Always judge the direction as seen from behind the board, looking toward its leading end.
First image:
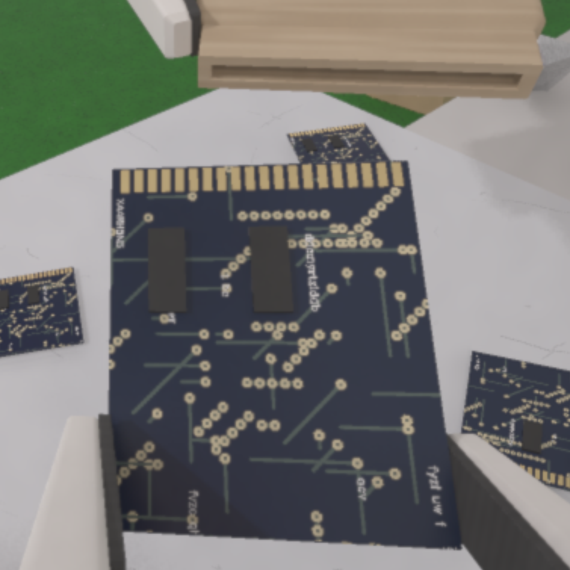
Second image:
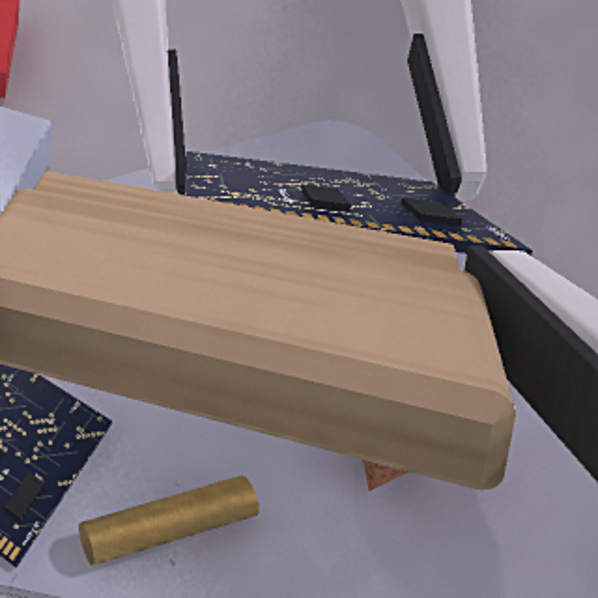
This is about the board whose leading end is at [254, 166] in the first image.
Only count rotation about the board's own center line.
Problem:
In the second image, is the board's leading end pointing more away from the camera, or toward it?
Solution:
Toward

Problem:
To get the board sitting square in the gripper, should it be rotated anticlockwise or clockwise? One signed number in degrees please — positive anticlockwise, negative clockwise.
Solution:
-10

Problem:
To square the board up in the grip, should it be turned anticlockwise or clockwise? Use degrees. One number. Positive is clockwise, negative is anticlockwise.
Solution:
10
